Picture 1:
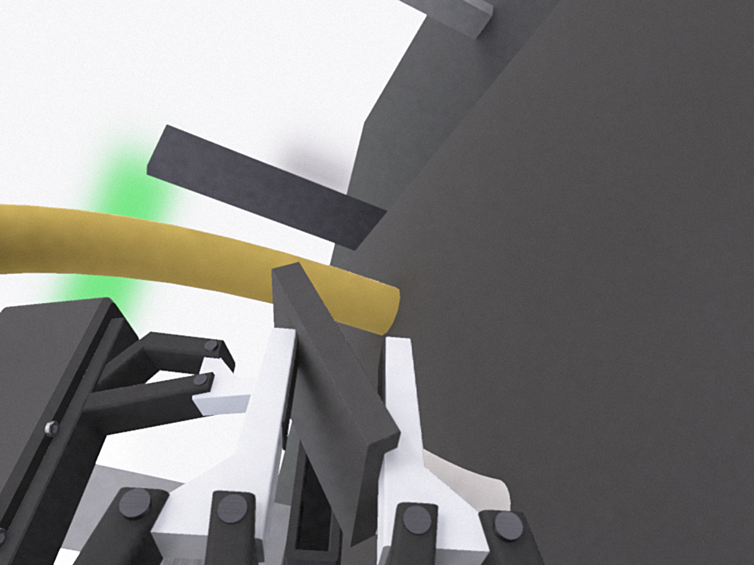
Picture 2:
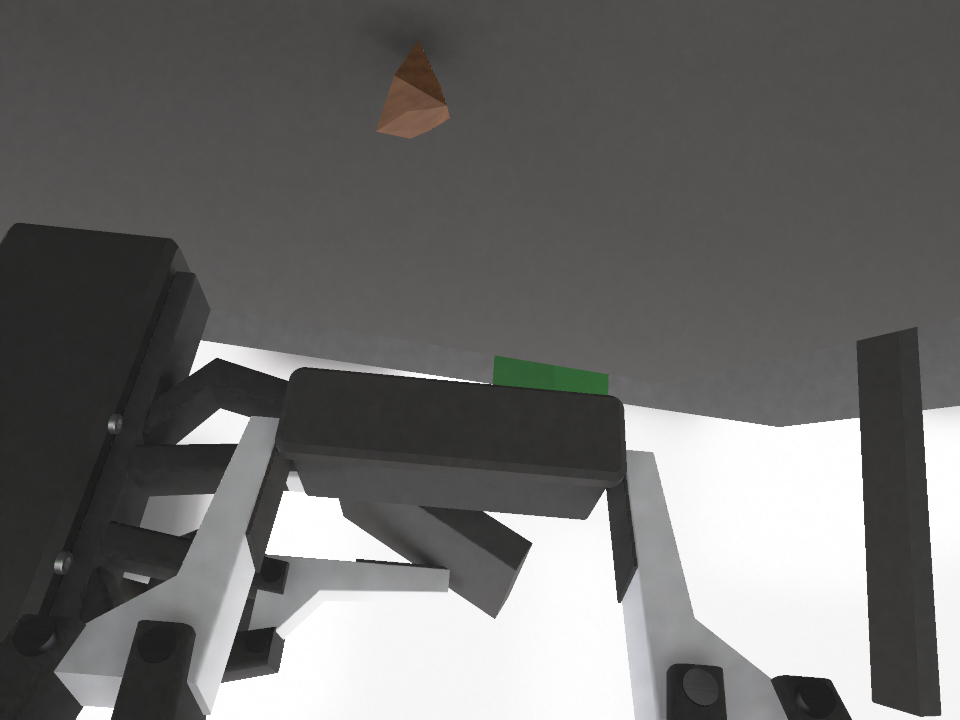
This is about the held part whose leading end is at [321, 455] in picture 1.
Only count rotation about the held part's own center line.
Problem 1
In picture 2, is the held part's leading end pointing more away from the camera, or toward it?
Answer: toward
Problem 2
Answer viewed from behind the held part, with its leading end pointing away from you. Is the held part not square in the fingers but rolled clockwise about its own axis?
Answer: no
